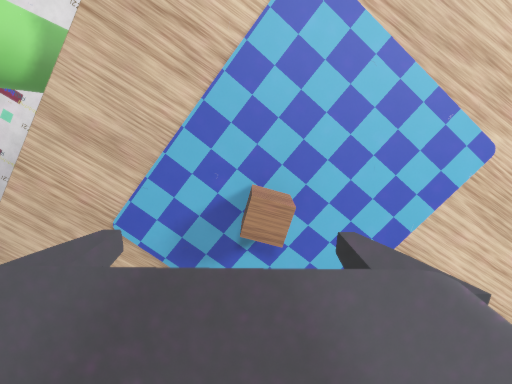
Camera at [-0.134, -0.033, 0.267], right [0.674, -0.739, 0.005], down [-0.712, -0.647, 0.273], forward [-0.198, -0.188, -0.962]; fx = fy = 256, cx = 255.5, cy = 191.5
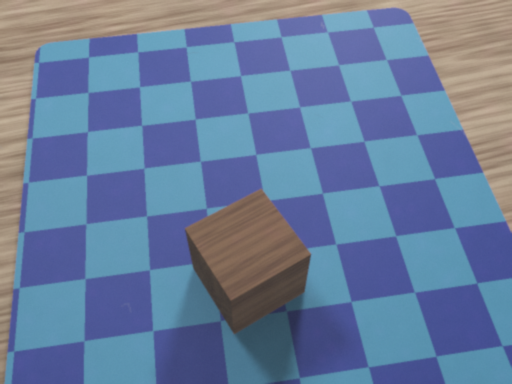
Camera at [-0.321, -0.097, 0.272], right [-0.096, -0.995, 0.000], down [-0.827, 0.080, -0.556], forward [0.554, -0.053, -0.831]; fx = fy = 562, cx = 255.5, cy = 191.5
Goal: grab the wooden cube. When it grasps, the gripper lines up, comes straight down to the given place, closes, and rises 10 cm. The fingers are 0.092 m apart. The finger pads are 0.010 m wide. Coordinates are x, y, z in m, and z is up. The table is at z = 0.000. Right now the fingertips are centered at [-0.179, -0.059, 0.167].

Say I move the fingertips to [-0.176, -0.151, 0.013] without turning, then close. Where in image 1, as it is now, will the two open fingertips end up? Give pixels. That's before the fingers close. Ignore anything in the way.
[266, 225] and [352, 226]

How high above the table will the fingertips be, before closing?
0.013 m

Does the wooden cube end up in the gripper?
No
